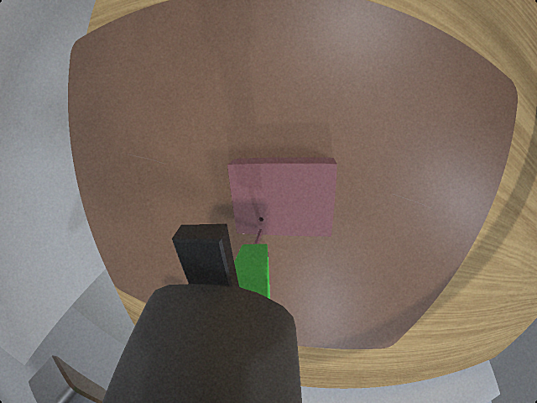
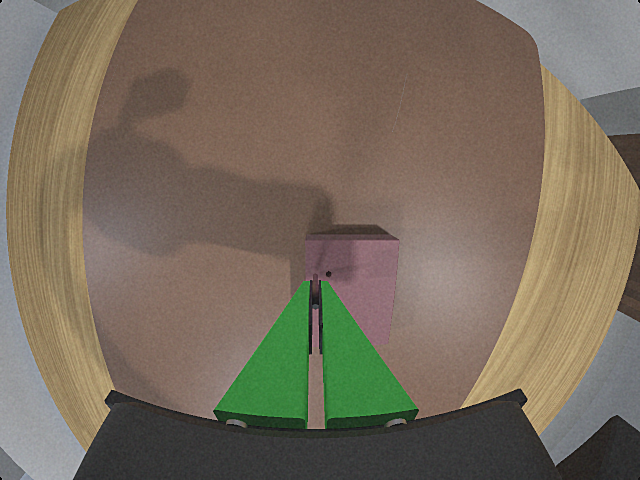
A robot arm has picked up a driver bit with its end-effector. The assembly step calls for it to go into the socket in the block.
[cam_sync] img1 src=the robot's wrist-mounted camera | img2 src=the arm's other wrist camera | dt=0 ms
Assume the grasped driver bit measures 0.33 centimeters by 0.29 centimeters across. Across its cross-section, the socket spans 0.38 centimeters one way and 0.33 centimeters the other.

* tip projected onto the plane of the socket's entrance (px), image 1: (261, 228)
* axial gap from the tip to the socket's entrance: 2.8 mm
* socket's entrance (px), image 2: (328, 274)
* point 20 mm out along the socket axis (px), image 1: (255, 234)
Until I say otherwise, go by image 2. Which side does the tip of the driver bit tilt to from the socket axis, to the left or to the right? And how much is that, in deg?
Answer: 0.0°
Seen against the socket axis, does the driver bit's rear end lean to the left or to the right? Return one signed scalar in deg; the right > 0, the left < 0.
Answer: 0.0
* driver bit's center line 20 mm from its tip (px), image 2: (315, 289)
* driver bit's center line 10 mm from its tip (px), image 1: (258, 238)
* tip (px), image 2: (315, 275)
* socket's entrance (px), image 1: (260, 219)
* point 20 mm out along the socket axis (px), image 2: (330, 286)
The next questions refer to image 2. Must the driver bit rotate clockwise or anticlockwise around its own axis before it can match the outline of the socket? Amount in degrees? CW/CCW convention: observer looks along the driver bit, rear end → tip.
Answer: Hard to tell from this view: somewhere between 15.0° clockwise and 29.0° anticlockwise. A closer look or another angle would help.
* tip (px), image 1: (261, 230)
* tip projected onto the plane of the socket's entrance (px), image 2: (315, 274)
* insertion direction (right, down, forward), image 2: [-0.02, -0.19, 0.98]
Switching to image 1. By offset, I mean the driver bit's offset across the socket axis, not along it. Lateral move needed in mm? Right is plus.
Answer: -3.0 mm
